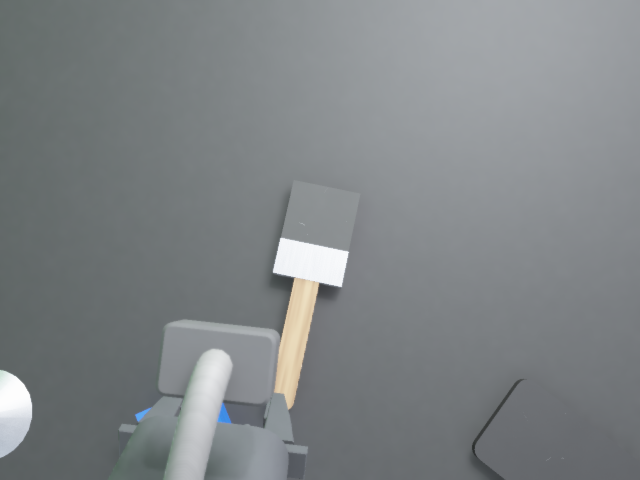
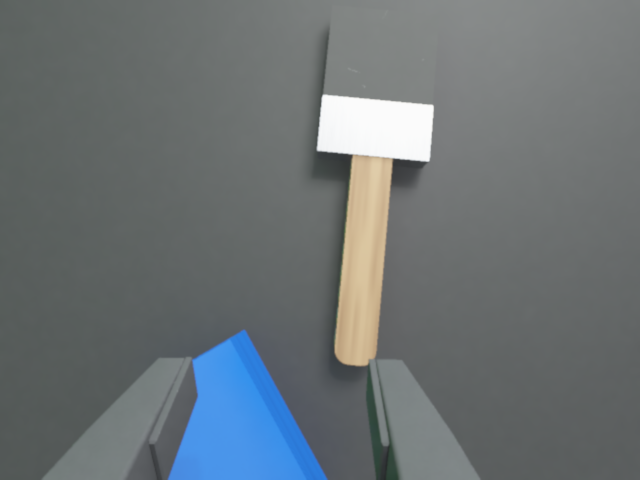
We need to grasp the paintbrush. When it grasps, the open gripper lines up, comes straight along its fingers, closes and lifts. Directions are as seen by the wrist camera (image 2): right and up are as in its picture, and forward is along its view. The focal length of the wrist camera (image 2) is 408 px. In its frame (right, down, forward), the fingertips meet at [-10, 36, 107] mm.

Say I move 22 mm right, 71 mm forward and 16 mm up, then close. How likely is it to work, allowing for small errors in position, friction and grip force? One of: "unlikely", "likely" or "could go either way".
could go either way
